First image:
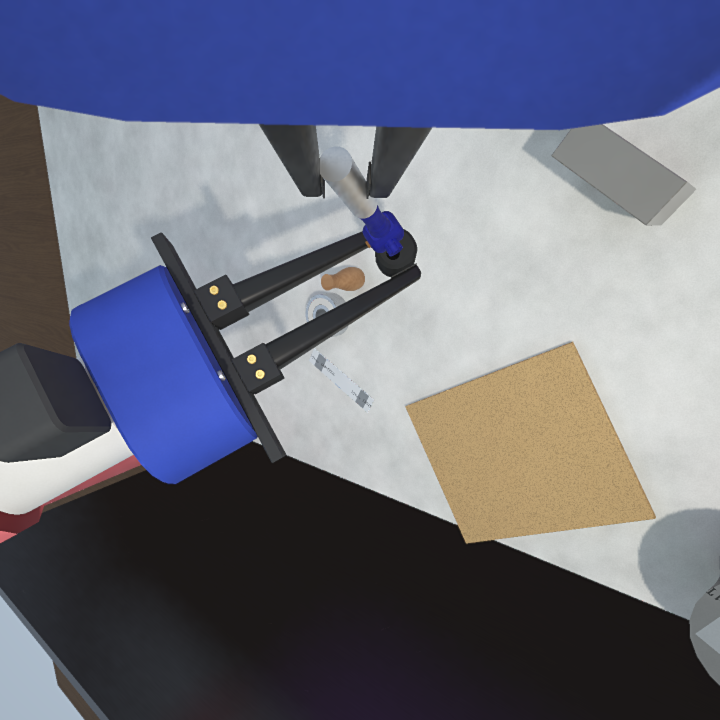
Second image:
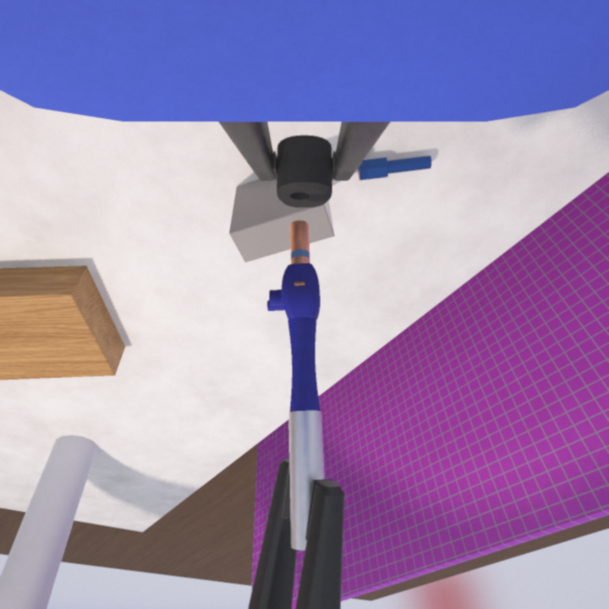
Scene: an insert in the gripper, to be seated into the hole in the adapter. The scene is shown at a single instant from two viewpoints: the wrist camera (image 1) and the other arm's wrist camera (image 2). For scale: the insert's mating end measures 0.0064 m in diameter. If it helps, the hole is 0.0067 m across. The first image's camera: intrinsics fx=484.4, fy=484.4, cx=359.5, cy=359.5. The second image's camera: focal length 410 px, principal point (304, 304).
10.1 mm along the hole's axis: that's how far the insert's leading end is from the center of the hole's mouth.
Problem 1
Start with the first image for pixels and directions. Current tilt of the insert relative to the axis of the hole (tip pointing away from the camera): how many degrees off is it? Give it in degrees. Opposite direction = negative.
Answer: 5
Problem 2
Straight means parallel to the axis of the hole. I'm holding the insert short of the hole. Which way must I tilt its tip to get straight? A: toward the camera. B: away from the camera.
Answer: A
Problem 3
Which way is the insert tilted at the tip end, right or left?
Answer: Right
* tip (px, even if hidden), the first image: (393, 246)
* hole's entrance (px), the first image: (393, 253)
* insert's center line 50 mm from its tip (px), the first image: (370, 214)
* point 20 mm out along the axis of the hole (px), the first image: (394, 239)
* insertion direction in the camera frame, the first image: [0.05, 0.08, 1.00]
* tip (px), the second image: (299, 224)
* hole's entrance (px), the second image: (299, 196)
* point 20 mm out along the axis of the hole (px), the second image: (299, 253)
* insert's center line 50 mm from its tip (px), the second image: (303, 372)
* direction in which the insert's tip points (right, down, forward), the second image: [-0.03, -0.95, 0.32]
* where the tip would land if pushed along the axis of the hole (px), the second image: (299, 196)
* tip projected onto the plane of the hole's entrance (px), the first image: (393, 253)
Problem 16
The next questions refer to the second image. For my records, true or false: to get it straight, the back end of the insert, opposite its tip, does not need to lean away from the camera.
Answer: False
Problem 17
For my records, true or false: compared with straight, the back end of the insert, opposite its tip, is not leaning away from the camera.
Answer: True
